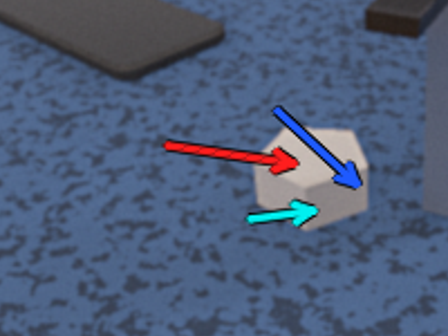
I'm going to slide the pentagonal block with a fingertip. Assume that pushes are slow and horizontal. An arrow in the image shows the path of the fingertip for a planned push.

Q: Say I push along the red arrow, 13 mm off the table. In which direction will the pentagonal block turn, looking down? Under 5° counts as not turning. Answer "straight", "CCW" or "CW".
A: straight
